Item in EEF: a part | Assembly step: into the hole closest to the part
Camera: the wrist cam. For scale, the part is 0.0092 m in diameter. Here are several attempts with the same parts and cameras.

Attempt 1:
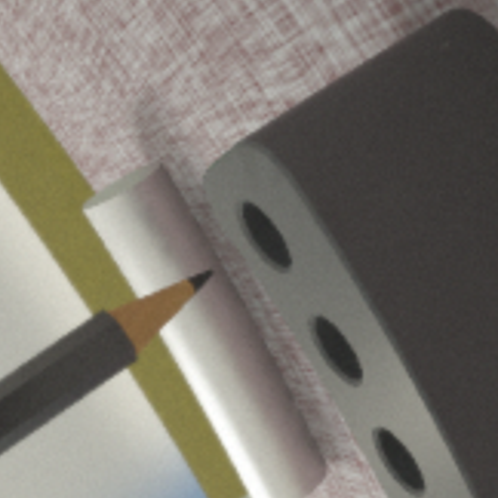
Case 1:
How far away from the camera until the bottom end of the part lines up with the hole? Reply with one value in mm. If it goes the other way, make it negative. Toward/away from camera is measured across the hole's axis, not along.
0.0
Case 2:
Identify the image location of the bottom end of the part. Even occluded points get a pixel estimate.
(212, 271)

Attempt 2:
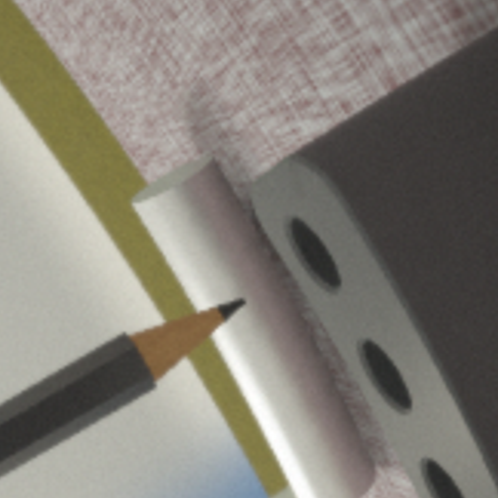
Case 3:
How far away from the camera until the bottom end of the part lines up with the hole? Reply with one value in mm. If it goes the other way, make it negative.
0.0
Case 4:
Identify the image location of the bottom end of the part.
(244, 300)
